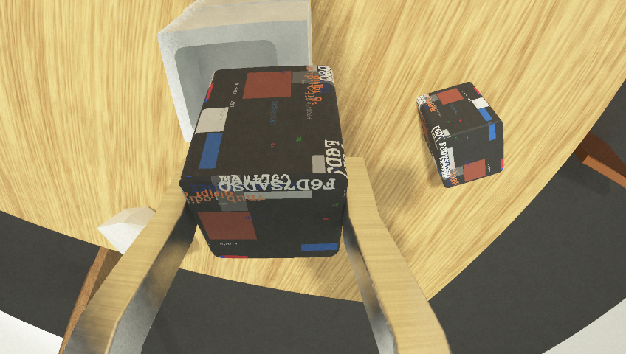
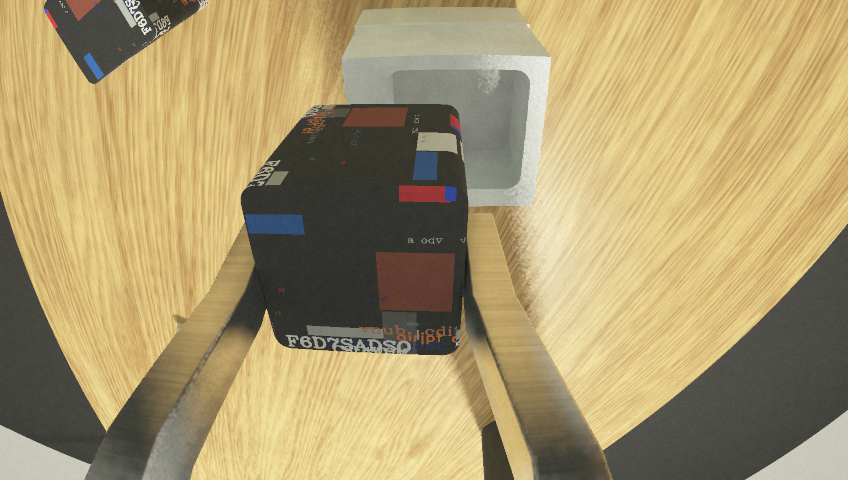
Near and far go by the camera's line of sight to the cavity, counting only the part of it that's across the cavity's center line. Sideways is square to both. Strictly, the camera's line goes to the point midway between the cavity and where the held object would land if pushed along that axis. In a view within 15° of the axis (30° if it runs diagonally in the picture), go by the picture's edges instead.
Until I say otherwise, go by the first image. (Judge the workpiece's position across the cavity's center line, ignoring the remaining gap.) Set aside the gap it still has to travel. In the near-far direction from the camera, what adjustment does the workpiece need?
Move it farther from the camera.
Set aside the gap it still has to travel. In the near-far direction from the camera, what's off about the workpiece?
It's too near the camera.
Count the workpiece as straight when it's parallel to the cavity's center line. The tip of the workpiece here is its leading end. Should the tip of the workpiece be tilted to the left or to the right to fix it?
The tip should be tilted to the right.
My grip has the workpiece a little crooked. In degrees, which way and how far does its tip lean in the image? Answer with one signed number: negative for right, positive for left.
4°
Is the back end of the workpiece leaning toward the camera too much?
No
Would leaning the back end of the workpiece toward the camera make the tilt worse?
No
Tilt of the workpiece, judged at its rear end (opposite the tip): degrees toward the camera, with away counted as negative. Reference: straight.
-6°
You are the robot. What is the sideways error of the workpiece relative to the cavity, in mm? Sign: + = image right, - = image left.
+25.1 mm
